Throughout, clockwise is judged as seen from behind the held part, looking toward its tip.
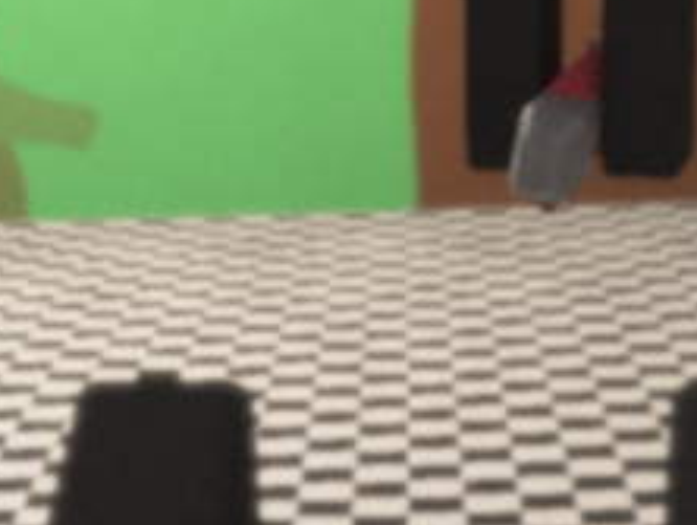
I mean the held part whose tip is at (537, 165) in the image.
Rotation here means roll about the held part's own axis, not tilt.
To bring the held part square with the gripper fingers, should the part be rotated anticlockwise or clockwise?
clockwise
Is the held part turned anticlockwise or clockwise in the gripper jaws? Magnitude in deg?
11.1 deg anticlockwise
